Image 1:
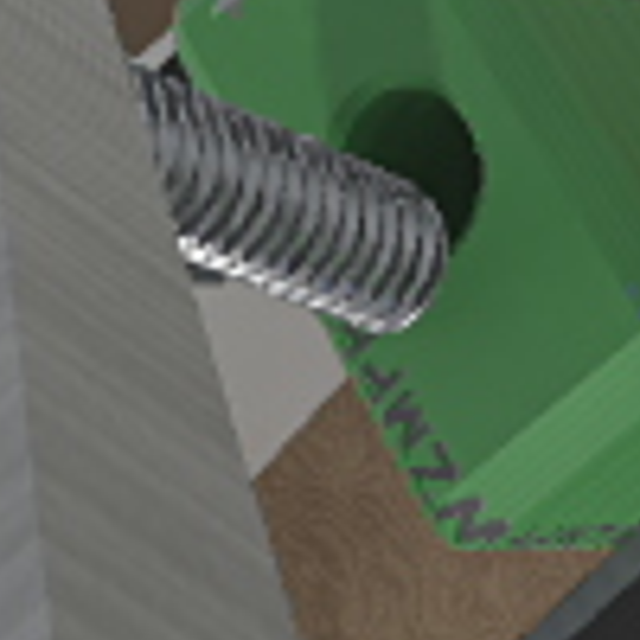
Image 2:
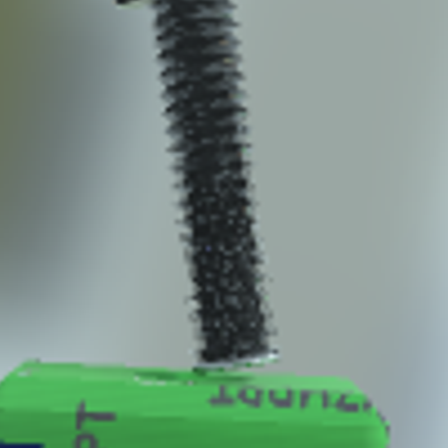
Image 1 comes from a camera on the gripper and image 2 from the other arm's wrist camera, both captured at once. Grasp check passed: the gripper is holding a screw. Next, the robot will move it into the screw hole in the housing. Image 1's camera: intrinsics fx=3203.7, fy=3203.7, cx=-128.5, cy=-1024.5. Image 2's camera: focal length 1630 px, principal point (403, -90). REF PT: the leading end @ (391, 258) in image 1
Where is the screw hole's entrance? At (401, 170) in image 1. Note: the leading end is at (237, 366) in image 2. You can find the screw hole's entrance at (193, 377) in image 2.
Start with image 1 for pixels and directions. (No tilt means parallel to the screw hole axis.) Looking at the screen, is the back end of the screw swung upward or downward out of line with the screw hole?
upward

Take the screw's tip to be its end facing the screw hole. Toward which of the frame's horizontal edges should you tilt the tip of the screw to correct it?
Toward the top edge

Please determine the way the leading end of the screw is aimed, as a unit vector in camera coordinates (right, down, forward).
[0.70, 0.47, 0.53]

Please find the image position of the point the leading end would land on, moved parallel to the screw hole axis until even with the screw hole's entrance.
(405, 259)

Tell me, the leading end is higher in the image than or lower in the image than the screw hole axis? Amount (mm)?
4.4 mm lower

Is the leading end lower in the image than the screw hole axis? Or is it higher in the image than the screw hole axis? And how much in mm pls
4.4 mm lower

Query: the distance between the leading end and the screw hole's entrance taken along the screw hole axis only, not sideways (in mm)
1.3

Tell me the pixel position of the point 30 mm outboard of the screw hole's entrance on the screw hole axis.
(57, 124)

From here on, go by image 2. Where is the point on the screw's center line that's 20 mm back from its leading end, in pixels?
(208, 134)

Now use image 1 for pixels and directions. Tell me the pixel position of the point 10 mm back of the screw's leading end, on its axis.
(272, 208)

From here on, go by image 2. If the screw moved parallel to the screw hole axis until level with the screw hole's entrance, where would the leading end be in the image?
(236, 381)

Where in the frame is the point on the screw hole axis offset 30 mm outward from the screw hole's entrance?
(221, 34)

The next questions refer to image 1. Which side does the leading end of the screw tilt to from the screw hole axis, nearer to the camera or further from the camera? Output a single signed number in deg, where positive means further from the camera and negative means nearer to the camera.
-6.2
